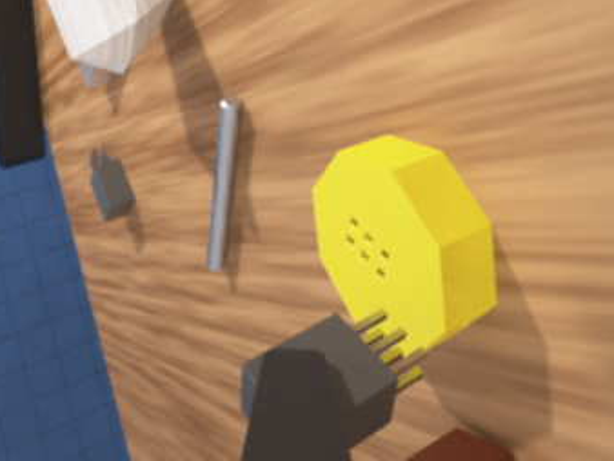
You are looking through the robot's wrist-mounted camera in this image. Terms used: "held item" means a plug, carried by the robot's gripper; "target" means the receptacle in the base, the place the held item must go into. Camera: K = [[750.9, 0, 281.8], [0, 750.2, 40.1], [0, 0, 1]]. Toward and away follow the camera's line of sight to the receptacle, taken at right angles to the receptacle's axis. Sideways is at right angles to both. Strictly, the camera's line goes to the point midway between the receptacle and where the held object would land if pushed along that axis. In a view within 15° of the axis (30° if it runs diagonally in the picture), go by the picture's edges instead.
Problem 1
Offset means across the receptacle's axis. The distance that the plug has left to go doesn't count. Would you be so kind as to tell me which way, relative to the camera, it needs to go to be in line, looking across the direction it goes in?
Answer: Away from the camera
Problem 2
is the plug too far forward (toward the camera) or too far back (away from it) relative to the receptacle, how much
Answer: too far forward, 8.9 mm
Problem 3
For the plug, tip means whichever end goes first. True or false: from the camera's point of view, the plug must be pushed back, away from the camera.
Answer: True
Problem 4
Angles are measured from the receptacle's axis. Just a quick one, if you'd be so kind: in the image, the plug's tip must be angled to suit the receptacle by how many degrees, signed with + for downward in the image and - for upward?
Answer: +3°
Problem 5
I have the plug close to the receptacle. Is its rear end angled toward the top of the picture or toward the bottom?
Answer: Bottom
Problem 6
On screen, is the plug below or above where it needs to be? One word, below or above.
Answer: below
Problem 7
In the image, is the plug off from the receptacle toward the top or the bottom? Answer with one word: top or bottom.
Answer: bottom
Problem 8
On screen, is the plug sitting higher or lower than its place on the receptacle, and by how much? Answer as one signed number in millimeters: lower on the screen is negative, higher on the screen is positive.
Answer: -18.0 mm
